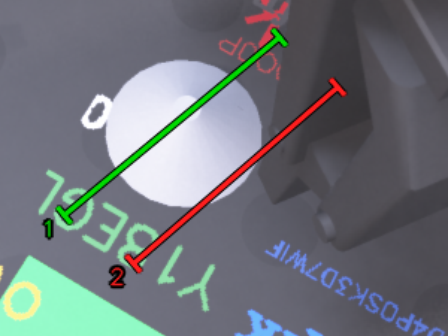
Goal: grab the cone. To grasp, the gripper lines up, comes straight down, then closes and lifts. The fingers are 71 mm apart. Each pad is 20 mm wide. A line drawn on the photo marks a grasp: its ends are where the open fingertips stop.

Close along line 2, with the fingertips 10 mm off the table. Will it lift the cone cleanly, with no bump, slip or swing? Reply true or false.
false
